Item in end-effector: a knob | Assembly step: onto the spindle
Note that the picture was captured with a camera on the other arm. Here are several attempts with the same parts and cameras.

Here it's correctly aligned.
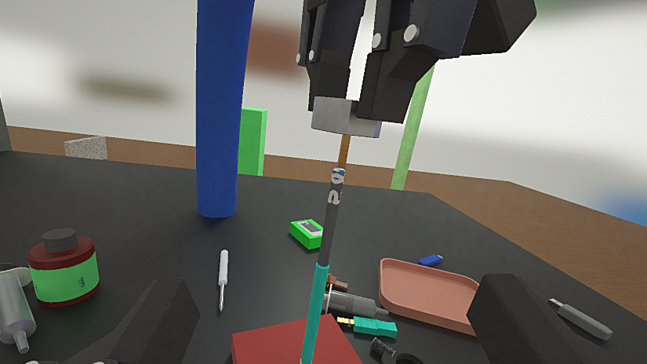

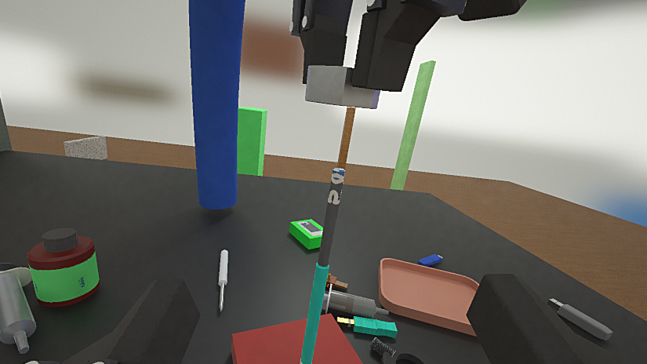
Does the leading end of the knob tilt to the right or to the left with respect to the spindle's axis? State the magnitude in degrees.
1 degree right
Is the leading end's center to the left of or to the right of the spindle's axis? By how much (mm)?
3.9 mm left
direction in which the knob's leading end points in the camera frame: [-0.10, 0.92, 0.37]

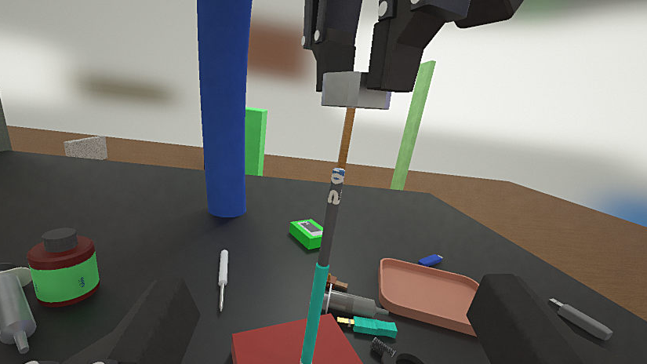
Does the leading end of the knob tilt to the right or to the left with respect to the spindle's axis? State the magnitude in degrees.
4 degrees right
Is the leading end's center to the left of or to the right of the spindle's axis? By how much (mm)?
2.6 mm right
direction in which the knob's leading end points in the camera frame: [-0.06, 0.95, 0.32]

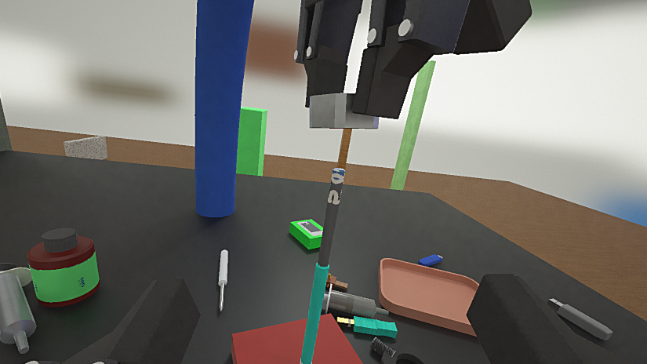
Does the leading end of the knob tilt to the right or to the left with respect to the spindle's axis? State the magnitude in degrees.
7 degrees right
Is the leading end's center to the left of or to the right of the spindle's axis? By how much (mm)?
0.9 mm left
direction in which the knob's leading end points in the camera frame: [-0.01, 0.97, 0.26]

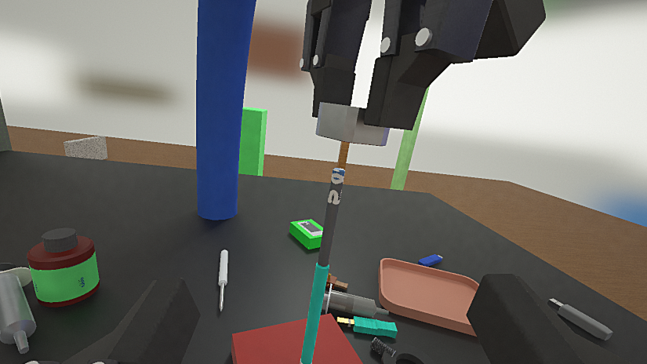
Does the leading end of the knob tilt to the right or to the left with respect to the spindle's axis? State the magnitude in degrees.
1 degree left
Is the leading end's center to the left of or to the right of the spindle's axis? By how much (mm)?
3.1 mm right
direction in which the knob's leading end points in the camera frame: [-0.13, 0.93, 0.34]

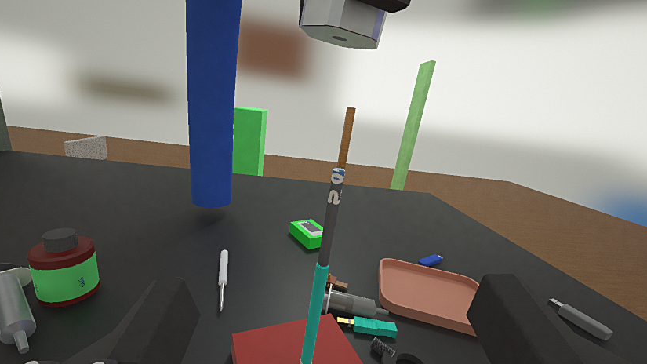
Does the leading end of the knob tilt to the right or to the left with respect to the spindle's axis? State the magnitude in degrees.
5 degrees left
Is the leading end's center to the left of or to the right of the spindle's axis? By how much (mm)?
9.3 mm left
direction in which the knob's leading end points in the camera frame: [-0.21, 0.91, 0.36]

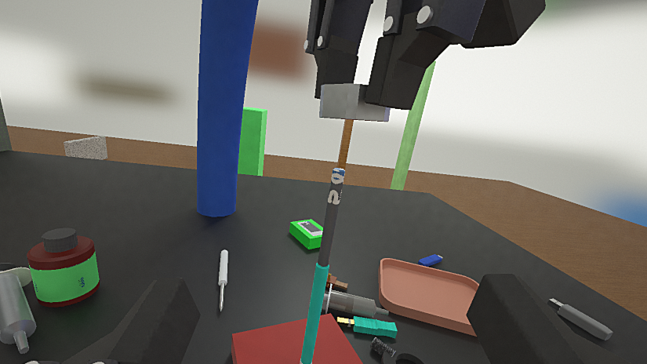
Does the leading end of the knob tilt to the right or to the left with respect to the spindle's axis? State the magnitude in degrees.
4 degrees right
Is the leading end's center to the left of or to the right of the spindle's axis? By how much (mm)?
2.9 mm right
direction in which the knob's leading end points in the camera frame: [-0.06, 0.95, 0.30]

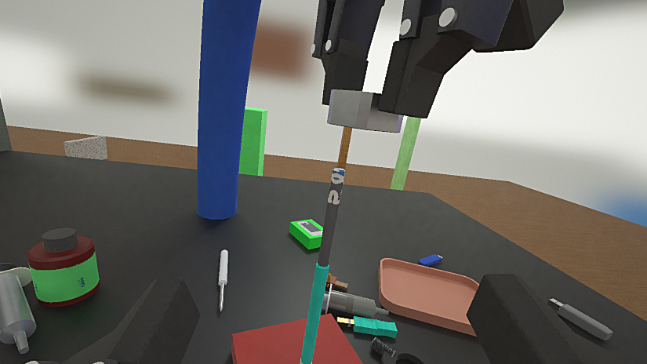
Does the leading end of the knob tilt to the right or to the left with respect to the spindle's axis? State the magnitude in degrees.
1 degree right
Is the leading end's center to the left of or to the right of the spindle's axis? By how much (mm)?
7.7 mm right
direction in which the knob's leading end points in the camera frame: [-0.11, 0.94, 0.33]
